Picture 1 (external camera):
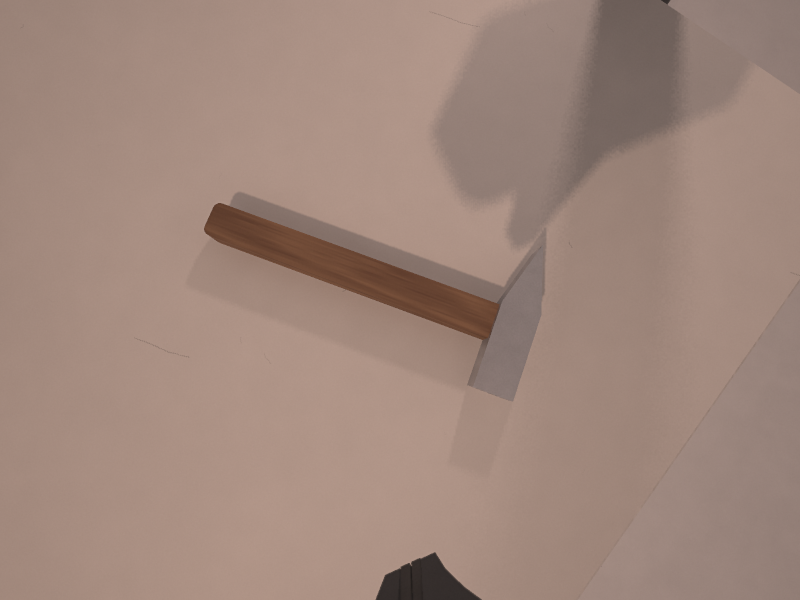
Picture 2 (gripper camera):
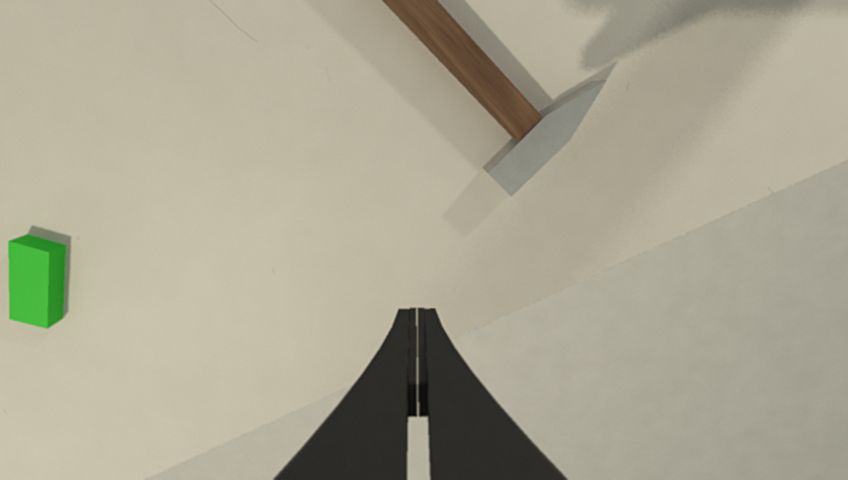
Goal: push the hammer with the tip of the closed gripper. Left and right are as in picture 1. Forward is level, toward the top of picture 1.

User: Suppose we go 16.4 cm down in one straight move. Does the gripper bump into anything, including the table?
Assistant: Yes.
